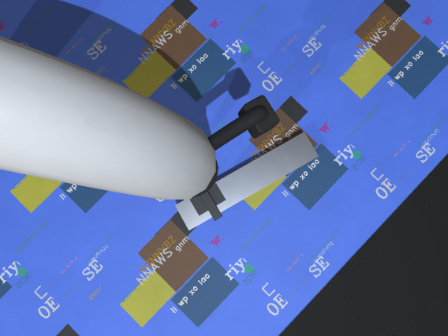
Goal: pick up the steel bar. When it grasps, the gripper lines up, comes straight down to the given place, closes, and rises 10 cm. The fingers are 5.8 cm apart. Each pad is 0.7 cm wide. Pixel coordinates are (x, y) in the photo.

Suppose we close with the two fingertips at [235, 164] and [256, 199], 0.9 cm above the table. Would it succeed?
Yes.
